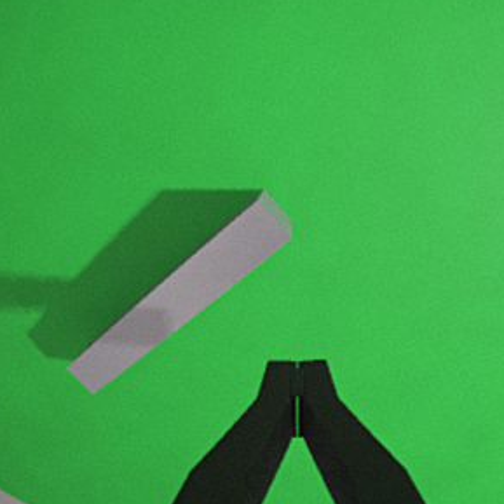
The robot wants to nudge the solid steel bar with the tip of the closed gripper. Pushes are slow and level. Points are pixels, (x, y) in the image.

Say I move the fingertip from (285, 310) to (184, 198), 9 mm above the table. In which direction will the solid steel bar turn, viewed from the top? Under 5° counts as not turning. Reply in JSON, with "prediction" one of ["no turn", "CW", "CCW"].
{"prediction": "CCW"}
